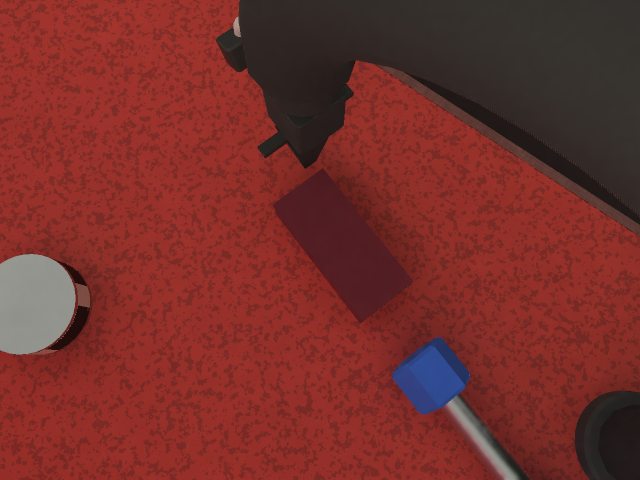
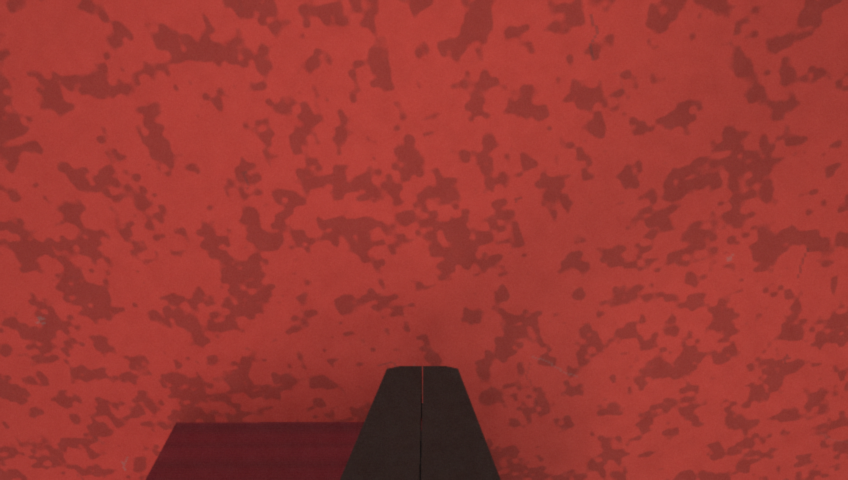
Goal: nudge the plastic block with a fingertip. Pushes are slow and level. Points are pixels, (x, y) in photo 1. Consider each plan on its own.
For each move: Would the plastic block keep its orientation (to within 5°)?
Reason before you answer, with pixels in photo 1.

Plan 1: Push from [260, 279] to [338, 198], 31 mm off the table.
Center of mass: [341, 246]
Looking along the push, its line passes 30 mm left of the center of mass.
Pushing on the left turns it clockwise.
Answer: No.

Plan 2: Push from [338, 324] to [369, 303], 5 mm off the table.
Center of mass: [341, 246]
Looking along the push, its line passes 55 mm right of the center of mass.
Pushing on the right turns it counterclockwise.
Answer: No.

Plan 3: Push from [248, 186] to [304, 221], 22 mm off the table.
Center of mass: [341, 246]
Looking along the push, its line passes 1 mm left of the center of mass.
That leaves almost no lever to turn it.
Answer: Yes.
